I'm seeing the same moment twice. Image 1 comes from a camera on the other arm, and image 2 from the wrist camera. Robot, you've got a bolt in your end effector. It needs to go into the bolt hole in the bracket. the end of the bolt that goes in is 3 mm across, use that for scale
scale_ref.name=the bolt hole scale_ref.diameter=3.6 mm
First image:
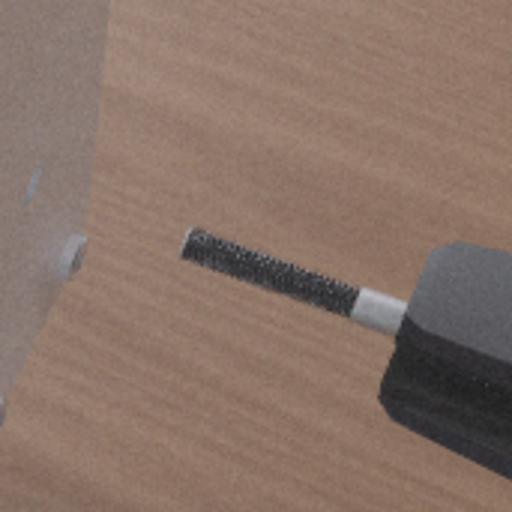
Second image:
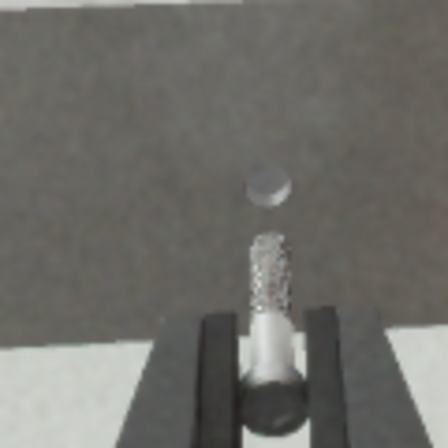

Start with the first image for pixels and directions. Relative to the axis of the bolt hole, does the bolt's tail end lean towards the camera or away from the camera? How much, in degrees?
0°
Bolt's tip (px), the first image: (185, 242)
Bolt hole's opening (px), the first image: (32, 185)
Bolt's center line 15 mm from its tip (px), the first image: (369, 309)
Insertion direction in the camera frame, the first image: [-0.90, -0.36, 0.25]
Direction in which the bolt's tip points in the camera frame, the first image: [-0.90, -0.36, 0.25]
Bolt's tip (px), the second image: (269, 249)
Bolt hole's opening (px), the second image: (267, 185)
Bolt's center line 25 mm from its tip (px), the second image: (273, 404)
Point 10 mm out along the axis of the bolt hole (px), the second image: (268, 234)
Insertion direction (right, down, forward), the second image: [-0.14, -0.42, 0.90]
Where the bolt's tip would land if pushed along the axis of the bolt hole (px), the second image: (267, 186)
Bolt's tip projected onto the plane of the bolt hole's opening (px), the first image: (32, 187)
